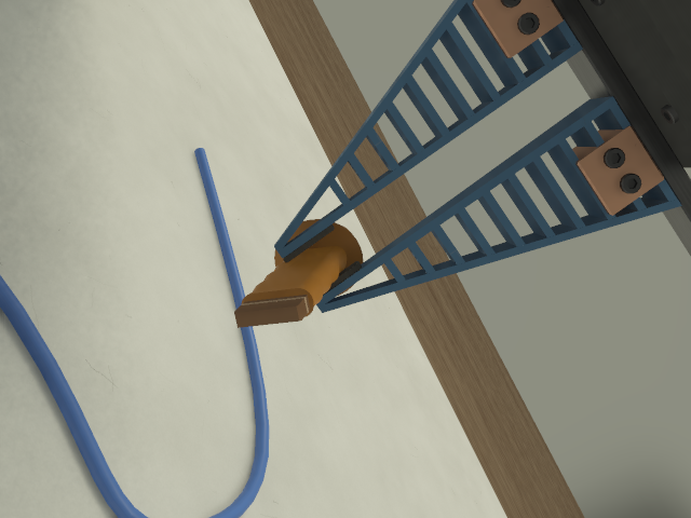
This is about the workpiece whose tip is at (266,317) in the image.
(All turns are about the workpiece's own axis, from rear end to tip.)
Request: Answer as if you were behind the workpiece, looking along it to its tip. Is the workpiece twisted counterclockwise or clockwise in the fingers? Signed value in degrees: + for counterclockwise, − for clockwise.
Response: 24.6

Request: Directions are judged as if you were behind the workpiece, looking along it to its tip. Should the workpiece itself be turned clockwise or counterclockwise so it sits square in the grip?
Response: Clockwise
